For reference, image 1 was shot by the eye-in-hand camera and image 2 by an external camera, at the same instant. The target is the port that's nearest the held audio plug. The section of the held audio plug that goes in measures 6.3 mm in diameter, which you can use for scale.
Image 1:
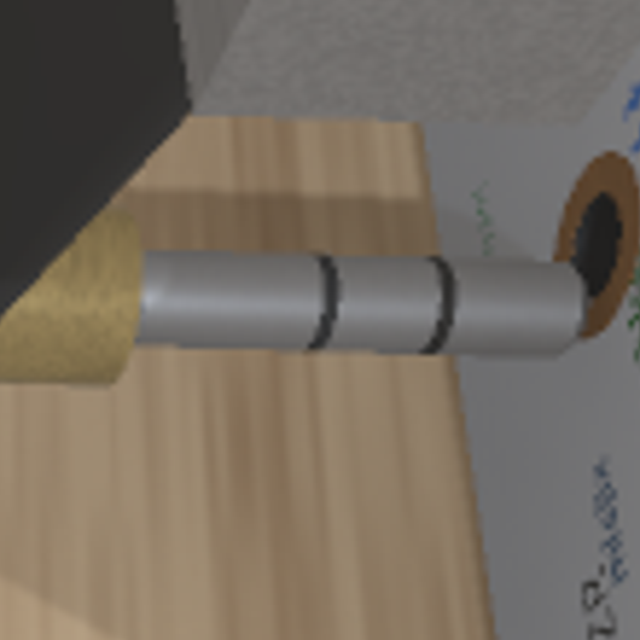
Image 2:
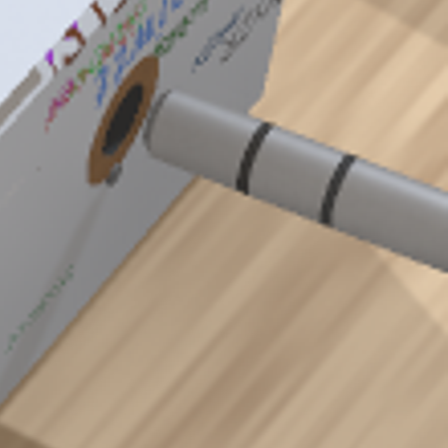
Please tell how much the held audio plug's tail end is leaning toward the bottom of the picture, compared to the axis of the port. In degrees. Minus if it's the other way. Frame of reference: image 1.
1

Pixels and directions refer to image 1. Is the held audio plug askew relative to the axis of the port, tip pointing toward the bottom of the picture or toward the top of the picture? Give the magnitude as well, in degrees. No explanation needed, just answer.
up, 1°

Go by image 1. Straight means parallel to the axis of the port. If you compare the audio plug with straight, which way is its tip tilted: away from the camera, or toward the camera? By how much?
Away from the camera, 4 degrees

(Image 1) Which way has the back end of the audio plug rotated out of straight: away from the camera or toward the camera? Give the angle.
Toward the camera, 4°

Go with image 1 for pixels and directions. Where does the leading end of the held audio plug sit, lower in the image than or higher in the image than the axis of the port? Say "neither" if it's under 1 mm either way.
lower
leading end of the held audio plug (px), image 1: [571, 310]
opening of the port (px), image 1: [596, 246]
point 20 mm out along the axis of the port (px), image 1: [283, 233]
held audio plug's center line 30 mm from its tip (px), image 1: [113, 297]
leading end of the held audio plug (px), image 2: [154, 118]
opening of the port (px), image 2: [122, 120]
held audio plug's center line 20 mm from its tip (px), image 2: [375, 204]
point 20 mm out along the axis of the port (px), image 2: [336, 222]
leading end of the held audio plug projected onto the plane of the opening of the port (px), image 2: [141, 112]
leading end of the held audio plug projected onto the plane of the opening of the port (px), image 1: [591, 311]
